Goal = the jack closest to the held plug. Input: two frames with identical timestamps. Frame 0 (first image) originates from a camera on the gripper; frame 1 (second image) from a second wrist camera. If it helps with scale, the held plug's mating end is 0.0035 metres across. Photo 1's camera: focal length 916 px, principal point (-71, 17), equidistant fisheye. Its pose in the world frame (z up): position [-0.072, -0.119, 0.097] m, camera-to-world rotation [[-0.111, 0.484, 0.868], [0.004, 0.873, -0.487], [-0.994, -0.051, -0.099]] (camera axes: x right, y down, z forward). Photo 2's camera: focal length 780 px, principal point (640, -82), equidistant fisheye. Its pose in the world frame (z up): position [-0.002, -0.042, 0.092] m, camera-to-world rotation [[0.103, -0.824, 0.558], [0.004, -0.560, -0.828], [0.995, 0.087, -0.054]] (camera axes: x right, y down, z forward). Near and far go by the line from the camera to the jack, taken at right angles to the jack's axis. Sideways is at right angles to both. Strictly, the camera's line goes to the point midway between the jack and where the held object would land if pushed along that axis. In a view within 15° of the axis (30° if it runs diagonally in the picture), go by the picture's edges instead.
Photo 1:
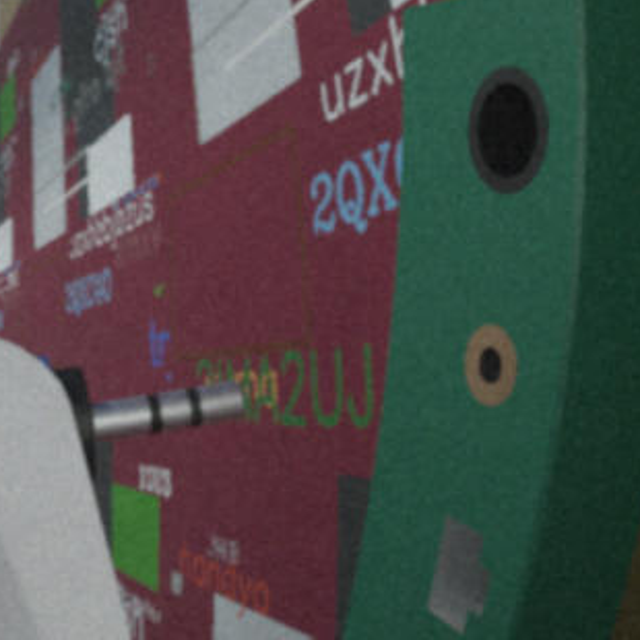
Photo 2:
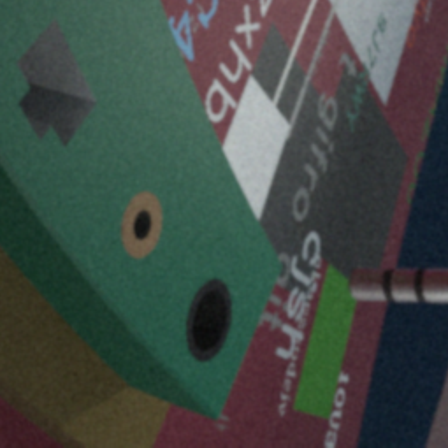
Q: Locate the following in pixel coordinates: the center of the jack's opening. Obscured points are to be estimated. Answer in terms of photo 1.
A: (490, 365)
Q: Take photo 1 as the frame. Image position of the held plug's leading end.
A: (242, 398)
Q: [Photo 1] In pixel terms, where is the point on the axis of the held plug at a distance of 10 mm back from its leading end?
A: (132, 417)
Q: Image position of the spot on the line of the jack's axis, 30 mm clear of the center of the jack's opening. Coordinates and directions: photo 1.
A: (229, 399)
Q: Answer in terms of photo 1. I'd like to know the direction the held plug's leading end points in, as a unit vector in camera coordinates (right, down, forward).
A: [0.99, -0.10, -0.01]
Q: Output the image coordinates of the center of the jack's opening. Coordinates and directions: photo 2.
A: (142, 224)
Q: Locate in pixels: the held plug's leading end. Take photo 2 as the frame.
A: (352, 283)
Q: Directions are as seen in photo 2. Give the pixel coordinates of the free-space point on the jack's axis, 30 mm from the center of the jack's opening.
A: (363, 286)
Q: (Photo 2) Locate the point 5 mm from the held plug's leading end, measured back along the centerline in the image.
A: (395, 284)
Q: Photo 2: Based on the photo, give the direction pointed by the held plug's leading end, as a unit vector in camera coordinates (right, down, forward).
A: [-0.99, 0.10, 0.03]
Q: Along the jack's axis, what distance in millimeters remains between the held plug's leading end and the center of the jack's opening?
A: 28.7 mm
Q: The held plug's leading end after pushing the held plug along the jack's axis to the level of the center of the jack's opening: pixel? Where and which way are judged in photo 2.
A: (142, 224)
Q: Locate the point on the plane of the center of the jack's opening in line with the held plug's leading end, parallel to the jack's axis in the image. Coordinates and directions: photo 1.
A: (490, 365)
